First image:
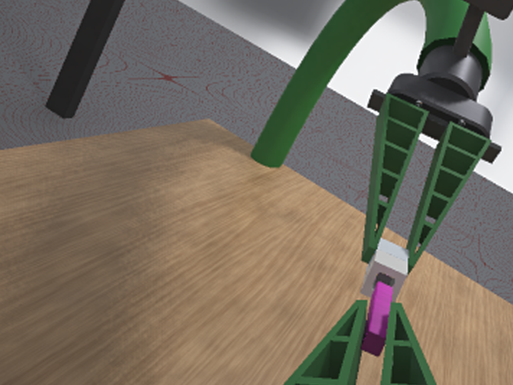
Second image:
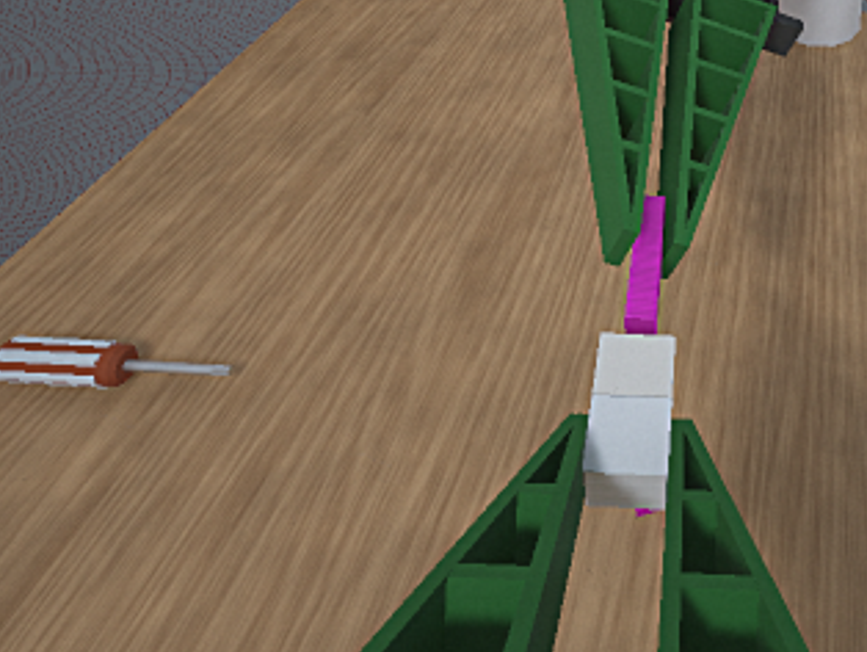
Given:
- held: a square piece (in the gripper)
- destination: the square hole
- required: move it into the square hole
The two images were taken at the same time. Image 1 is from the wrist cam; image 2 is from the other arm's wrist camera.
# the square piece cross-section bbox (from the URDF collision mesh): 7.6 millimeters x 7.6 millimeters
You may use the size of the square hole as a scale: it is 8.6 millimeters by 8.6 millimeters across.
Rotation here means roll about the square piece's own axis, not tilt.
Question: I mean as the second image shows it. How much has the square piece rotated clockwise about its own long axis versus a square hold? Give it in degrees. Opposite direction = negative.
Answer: -20
